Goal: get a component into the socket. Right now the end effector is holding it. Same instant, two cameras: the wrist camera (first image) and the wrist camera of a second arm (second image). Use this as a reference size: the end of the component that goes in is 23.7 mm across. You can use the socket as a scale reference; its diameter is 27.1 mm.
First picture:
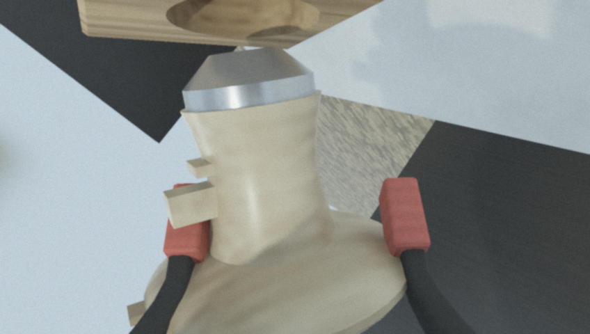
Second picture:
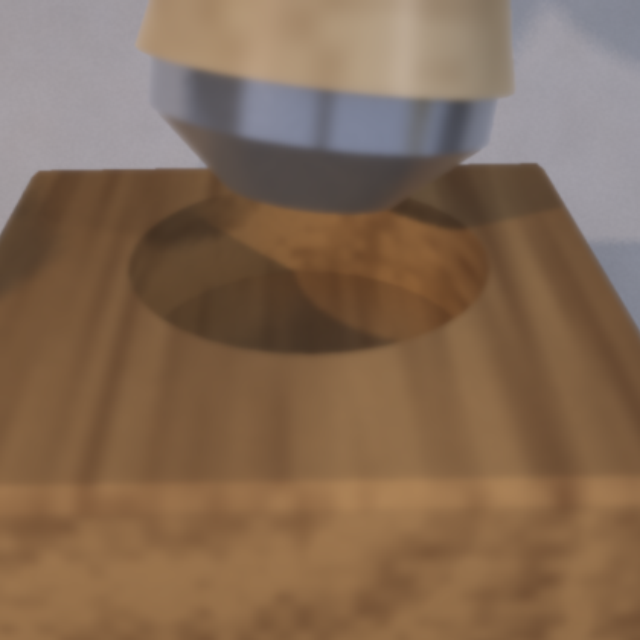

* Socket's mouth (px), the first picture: [245, 19]
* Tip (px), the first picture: [244, 51]
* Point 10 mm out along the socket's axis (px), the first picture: [246, 76]
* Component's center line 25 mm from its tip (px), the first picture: [265, 184]
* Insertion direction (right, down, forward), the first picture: [-0.03, -1.00, -0.06]
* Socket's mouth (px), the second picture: [308, 255]
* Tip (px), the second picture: [310, 189]
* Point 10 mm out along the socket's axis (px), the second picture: [307, 128]
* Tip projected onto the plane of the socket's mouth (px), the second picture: [310, 257]
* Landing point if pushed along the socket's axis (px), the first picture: [243, 19]

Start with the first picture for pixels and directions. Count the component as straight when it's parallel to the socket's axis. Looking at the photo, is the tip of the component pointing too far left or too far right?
It's pointing too far left.

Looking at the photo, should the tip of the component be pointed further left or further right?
It should be pointed further right.

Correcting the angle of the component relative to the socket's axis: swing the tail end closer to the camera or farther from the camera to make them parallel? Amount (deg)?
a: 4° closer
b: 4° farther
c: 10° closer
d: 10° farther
c

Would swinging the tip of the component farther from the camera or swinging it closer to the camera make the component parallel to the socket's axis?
Farther
